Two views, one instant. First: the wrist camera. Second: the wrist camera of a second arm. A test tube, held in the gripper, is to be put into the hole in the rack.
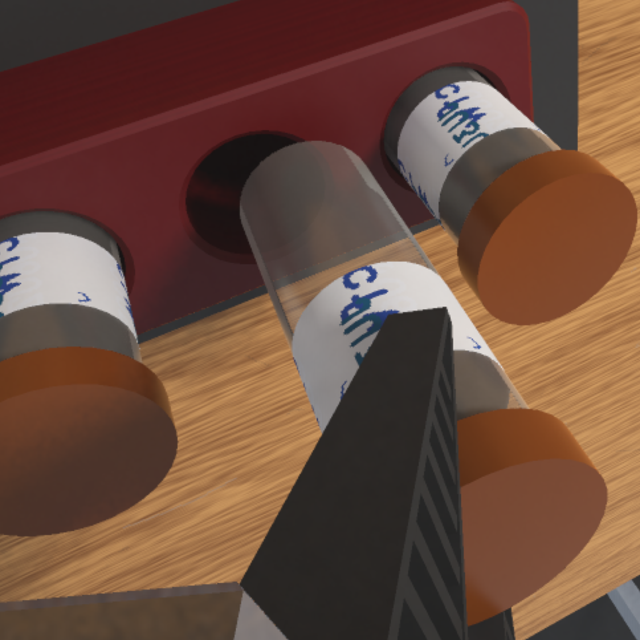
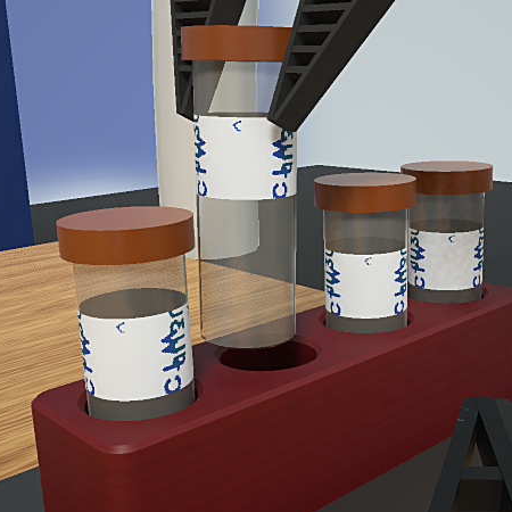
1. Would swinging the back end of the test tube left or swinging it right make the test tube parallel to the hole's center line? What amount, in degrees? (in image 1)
Right, 1°
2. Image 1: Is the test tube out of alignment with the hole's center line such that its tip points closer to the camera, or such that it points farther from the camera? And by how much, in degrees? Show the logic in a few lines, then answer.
If it were straight, the test tube would be seen about 36° from end-on
It's seen about 34° from end-on
Its back end leans 36 - 34 = 2° closer to the camera, so its tip points farther from the camera
Answer: Farther, 2°
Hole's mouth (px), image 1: (259, 200)
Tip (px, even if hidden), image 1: (307, 200)
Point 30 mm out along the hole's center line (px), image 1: (306, 296)
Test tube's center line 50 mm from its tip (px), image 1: (403, 384)
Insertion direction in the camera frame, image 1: [-0.42, -0.59, 0.69]
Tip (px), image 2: (248, 335)
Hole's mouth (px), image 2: (268, 351)
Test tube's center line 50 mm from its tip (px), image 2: (246, 145)
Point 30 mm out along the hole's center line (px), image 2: (263, 245)
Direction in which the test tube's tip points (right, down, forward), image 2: [-0.01, 0.97, 0.25]
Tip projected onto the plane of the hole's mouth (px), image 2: (249, 359)
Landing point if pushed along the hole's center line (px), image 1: (296, 181)
